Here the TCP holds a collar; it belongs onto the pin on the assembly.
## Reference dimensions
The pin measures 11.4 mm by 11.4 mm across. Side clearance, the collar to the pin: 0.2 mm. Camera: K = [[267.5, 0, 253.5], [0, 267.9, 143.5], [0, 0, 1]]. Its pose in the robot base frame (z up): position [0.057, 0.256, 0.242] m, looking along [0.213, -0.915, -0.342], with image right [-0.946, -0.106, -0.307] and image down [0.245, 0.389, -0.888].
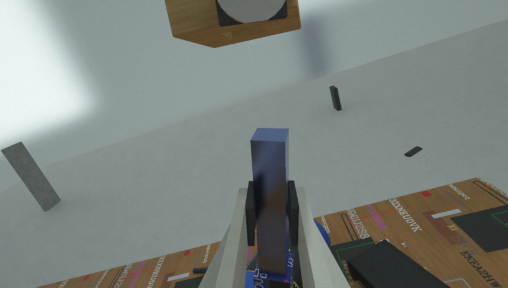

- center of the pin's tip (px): (270, 134)
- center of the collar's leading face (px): (245, 32)
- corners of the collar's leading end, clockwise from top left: (170, 36), (297, 6), (301, 28), (213, 48)
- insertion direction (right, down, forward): [0.05, 0.91, 0.41]
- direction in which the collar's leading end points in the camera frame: [0.17, 0.96, 0.21]
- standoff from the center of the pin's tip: 32.2 mm
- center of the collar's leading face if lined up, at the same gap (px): (267, 31)
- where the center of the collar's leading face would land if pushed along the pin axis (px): (251, 130)
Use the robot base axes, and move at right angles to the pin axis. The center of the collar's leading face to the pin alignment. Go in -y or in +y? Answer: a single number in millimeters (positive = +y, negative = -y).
3.4
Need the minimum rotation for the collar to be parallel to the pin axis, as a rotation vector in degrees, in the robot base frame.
[-11, -8, -3]
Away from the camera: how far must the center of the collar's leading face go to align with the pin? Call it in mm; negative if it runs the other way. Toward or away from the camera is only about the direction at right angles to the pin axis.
-4.0
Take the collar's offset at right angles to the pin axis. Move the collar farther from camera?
No
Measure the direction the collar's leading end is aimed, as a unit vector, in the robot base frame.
[0.12, 0.16, -0.98]
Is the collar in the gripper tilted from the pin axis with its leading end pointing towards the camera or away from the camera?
towards
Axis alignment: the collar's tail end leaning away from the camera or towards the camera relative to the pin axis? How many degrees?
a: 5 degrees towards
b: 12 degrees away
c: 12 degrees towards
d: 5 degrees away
b
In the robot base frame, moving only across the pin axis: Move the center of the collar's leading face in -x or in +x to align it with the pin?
-x
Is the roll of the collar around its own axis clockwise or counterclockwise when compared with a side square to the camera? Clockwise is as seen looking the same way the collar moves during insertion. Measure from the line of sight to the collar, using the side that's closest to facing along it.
clockwise
